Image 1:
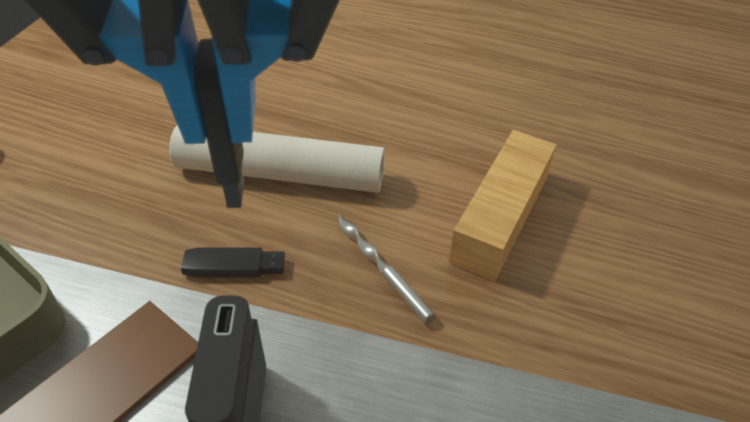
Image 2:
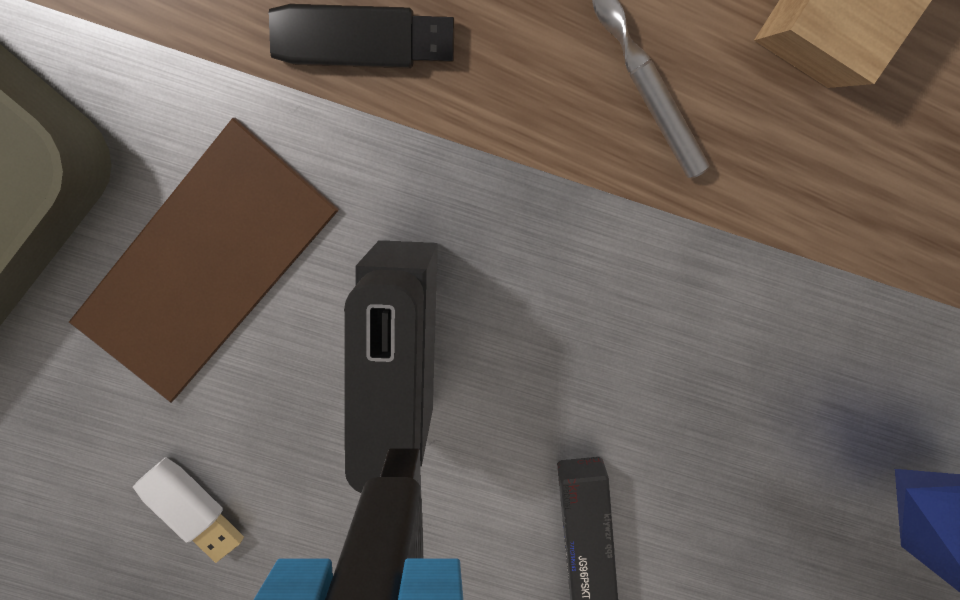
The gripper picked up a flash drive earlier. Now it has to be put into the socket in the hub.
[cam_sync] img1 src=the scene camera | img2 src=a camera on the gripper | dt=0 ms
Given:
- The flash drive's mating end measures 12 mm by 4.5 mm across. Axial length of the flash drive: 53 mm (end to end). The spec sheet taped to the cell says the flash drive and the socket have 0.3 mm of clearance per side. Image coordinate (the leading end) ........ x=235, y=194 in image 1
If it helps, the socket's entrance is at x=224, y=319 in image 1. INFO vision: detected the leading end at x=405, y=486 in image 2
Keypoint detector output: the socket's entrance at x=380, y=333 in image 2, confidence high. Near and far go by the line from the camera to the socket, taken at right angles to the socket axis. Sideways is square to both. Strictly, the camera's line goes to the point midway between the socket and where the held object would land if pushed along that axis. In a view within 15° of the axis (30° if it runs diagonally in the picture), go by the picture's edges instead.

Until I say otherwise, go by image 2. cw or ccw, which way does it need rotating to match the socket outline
cw

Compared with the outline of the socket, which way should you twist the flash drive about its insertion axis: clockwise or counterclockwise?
Twist it clockwise.
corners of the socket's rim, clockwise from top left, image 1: x=220, y=306, x=233, y=306, x=228, y=333, x=215, y=332
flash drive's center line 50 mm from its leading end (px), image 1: x=209, y=61
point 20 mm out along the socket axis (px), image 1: x=216, y=289
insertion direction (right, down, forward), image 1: [-0.02, 0.67, 0.74]
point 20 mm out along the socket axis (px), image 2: x=366, y=360
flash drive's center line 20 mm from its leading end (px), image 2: x=386, y=571
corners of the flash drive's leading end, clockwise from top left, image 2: x=388, y=447, x=419, y=447, x=422, y=523, x=391, y=523
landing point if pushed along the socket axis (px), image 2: x=439, y=337
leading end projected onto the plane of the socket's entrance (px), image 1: x=260, y=320
